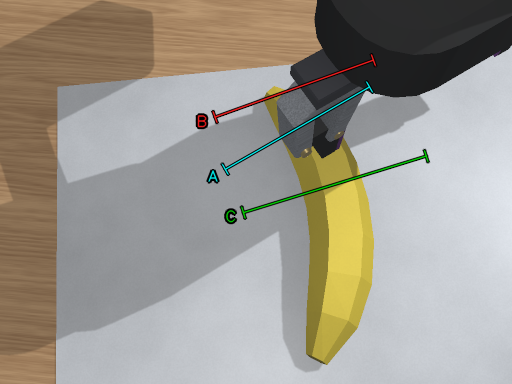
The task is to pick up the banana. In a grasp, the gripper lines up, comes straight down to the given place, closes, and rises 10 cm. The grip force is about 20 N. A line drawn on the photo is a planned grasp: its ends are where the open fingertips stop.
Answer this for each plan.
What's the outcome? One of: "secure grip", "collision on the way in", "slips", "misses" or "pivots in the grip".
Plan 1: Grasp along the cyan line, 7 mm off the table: secure grip
